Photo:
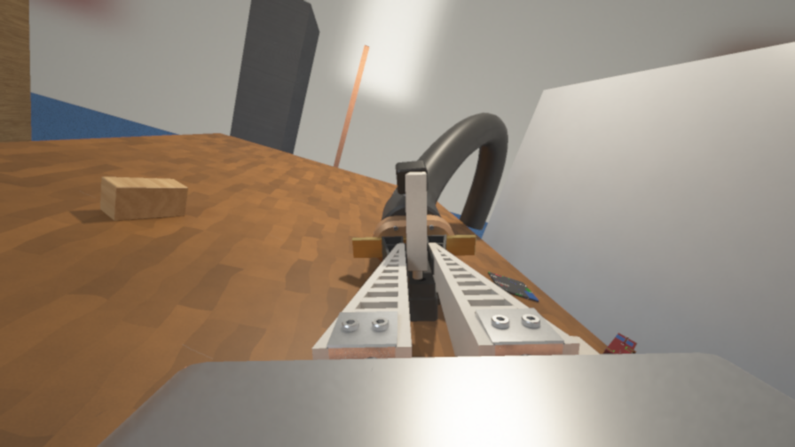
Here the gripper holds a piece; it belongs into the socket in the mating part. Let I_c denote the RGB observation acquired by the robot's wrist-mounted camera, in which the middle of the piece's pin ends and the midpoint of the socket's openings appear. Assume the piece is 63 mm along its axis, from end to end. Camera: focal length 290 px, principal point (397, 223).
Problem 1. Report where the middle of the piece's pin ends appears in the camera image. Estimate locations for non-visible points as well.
(418, 269)

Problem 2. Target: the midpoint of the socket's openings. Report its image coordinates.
(419, 269)

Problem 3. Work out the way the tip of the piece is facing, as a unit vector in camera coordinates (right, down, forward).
[0.03, 0.98, 0.19]

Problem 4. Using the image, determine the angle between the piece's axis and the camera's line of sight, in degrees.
70

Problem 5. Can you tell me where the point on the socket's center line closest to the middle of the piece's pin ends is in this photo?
(419, 268)

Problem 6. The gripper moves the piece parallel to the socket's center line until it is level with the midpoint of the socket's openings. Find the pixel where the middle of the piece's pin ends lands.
(418, 270)

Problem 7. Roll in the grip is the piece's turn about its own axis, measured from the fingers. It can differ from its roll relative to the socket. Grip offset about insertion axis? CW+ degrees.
+4°

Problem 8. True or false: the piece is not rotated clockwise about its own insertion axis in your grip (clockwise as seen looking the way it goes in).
False

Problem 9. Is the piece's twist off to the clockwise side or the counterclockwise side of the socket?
clockwise

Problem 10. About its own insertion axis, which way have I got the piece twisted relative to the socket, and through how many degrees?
Clockwise, through 4 degrees.
